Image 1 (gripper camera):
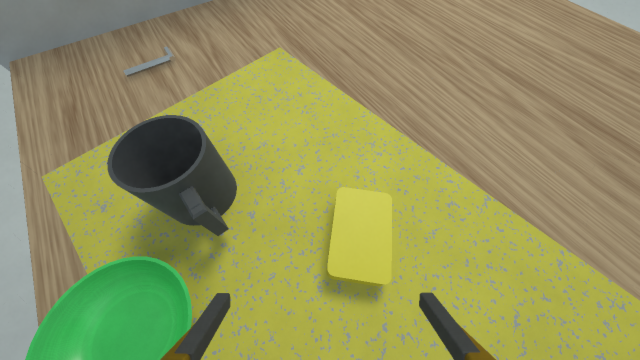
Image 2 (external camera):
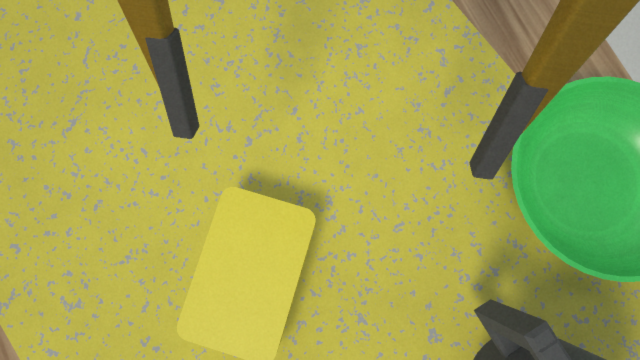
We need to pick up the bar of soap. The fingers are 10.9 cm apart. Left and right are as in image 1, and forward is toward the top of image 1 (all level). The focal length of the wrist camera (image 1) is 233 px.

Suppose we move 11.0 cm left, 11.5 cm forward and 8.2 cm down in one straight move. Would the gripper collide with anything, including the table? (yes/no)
yes

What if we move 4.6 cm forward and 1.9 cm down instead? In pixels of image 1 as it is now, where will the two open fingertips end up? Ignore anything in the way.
(250, 230) and (396, 231)

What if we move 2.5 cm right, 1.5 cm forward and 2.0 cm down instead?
(280, 274) and (438, 274)

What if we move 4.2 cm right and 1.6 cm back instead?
(303, 333) and (501, 333)

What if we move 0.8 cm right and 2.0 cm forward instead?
(249, 263) and (425, 263)
